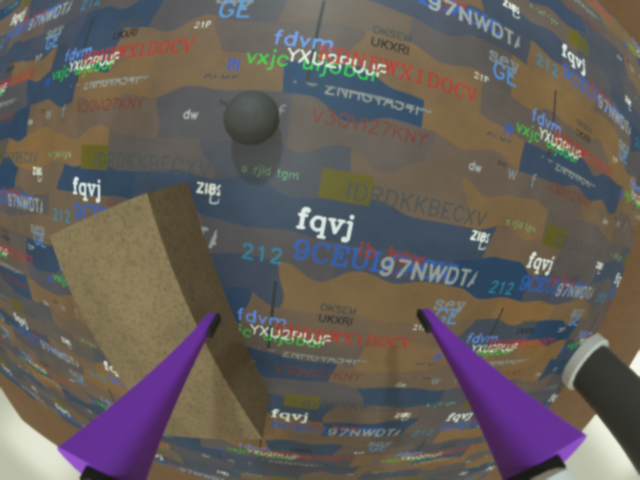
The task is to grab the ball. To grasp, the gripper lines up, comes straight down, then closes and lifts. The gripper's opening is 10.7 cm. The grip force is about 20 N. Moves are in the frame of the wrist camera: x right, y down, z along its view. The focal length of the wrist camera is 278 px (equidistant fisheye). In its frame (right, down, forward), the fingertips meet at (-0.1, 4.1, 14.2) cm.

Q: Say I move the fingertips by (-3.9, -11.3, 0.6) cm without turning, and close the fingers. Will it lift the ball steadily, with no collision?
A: Yes.

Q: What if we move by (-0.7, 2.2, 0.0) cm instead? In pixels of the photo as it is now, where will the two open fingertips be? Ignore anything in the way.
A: (212, 352) and (402, 350)

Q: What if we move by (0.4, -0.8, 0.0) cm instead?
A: (227, 302) and (424, 297)
